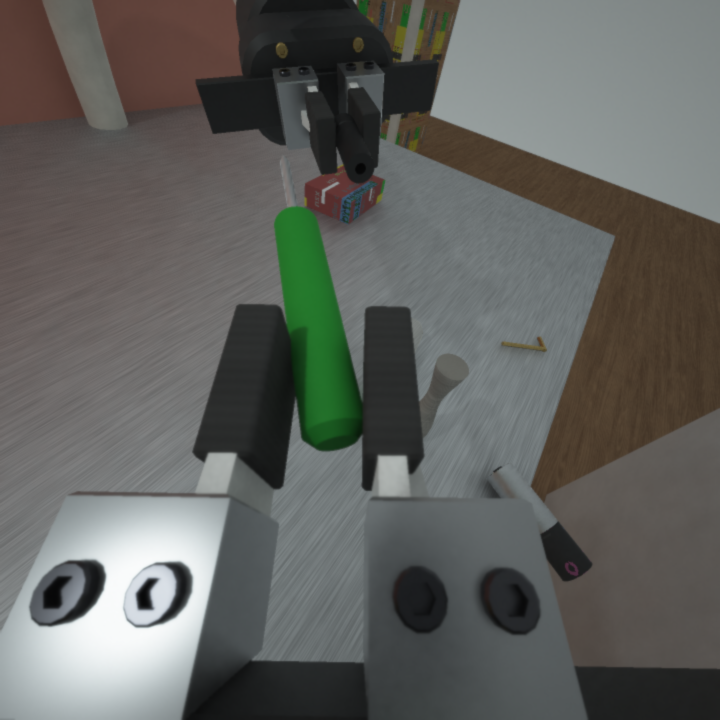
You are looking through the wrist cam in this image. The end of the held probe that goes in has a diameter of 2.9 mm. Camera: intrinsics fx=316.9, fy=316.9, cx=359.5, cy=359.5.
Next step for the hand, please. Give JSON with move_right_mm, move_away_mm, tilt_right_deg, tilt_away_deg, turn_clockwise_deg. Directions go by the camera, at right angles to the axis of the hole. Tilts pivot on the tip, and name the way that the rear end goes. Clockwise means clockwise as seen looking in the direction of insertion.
{"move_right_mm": 23.3, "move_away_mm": 16.5, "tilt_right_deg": 0, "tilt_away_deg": 0, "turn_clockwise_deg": 0}

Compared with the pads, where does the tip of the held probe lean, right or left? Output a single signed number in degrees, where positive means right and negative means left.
-13

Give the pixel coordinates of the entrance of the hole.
(360, 168)

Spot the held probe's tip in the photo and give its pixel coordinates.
(283, 156)

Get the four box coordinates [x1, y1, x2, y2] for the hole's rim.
[355, 162, 365, 174]

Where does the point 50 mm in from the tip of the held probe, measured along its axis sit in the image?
(303, 264)

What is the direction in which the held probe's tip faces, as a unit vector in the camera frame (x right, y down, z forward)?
[-0.22, -0.83, 0.51]

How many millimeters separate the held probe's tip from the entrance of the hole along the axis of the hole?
7.9 mm

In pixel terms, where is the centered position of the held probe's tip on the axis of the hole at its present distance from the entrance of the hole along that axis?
(365, 180)

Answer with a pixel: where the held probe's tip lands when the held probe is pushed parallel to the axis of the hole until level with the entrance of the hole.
(281, 143)

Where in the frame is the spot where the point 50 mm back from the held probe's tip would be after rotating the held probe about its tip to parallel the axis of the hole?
(303, 264)
